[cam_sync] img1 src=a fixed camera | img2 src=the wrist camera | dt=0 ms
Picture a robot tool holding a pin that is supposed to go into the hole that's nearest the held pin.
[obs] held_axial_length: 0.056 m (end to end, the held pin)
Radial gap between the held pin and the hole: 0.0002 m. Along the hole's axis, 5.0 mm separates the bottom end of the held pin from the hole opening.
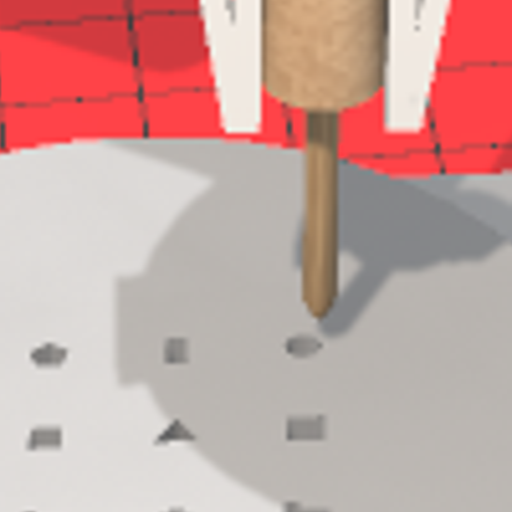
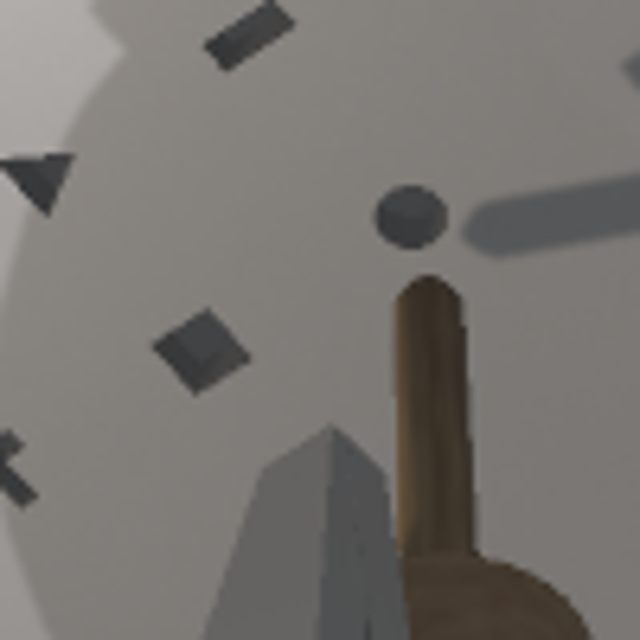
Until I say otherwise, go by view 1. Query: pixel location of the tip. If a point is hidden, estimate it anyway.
(319, 314)
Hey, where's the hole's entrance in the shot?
(303, 346)
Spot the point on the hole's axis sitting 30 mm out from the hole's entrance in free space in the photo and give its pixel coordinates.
(294, 149)
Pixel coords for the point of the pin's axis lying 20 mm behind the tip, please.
(321, 182)
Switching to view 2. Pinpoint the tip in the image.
(428, 286)
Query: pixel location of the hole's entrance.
(411, 217)
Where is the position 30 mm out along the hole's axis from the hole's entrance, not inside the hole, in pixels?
(402, 499)
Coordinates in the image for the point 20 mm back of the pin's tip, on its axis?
(435, 485)
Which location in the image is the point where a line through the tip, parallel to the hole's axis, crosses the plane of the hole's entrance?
(428, 243)
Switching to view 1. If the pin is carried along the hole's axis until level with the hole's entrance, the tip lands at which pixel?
(320, 346)
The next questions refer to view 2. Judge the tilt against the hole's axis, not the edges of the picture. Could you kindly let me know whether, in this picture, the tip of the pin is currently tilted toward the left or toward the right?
The tip is tilted toward the left.
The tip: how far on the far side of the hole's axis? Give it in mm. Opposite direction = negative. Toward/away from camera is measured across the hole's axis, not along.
2
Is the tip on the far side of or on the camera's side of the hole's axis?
far side
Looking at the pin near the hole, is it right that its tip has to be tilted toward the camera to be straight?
No
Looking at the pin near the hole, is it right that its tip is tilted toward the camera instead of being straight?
Yes
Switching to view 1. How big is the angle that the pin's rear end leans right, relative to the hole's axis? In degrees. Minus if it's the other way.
3
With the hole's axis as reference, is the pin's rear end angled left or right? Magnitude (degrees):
3 degrees right
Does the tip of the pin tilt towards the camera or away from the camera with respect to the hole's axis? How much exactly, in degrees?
0 degrees
